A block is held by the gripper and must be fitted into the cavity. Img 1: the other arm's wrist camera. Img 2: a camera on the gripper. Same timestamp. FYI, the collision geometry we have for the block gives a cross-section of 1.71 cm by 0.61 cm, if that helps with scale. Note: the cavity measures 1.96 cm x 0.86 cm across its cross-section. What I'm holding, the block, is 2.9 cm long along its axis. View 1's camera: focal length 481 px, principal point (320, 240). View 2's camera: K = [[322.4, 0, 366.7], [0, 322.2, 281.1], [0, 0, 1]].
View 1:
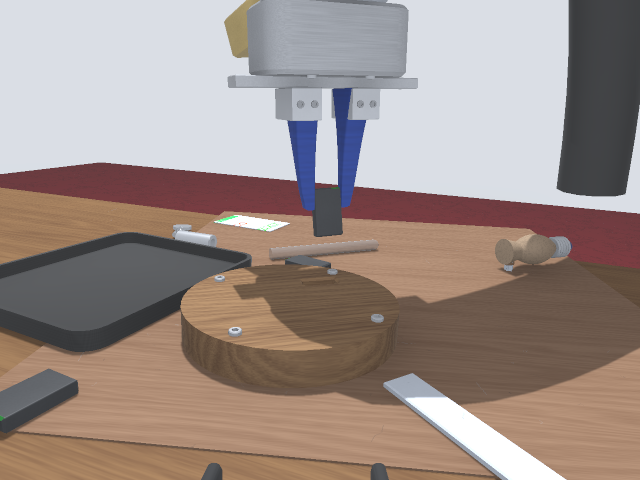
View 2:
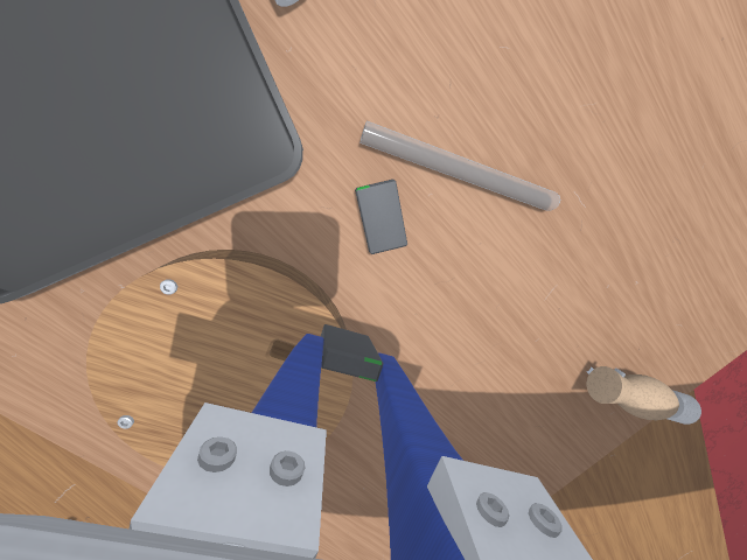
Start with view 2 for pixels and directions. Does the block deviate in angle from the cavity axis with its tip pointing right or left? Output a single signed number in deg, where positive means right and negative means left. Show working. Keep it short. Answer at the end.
Tip at (344, 337)
20 mm back along its center line: (349, 355)
If it were straight, that would be at (347, 367)
The difference has a component of 0.8 px right
At about 3.26 px/mm, that's 0.8 / 3.26 = 0.2 mm
Its tail end leans asin(0.2 / 20) = 1° that way, so its tip points left
=> -1
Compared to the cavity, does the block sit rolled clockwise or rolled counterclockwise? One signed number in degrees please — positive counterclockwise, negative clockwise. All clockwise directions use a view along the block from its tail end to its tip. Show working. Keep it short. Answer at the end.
Across its tip, its midline runs from (323, 331) to (364, 342)
Matched to the cavity, that would run from (324, 329) to (364, 344)
So it's rolled about 6° counterclockwise
=> 6
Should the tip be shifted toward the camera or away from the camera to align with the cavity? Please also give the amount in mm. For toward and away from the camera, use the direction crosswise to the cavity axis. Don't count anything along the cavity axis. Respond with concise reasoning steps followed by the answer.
View 2: tip at (344, 337), cavity at (293, 356)
View 1: tip at (328, 235), cavity at (320, 281)
Let g be the gap along the axis, d the offset away from view 2's camera, and s the offset to the right in view 2
s ≈ 19.6 mm
In view 2 it looks -9.4 mm out along the axis: 0.51 g + 0.85 d - 0.11 s = -9.4
In view 1 it looks 27.6 mm out along the axis: 0.94 g - 0.28 d + 0.21 s = 27.6
Solving: g = 19.0 mm, d = -19.9 mm
=> away, 19.9 mm
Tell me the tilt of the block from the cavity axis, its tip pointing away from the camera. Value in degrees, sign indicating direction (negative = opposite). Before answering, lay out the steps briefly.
If it were straight, the block would be seen about 27° from end-on
It's seen about 16° from end-on
Its tail end leans 27 - 16 = 11° toward the camera, so its tip points away from the camera
=> 11
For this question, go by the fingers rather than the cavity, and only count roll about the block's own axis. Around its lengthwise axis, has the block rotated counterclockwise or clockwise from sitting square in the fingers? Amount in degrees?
0°
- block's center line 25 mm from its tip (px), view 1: (325, 194)
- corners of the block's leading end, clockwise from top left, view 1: (315, 236), (338, 234), (341, 234), (317, 237)
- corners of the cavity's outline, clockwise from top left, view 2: (274, 340), (318, 355), (310, 371), (267, 357)
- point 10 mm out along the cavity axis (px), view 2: (290, 369)
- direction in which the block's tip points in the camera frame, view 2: [-0.15, -0.10, 0.98]
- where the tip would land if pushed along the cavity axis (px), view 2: (342, 316)
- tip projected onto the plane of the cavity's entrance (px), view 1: (327, 265)
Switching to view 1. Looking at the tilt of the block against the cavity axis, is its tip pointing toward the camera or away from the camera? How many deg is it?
toward, 10°
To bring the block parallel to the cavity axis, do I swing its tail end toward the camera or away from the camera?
toward
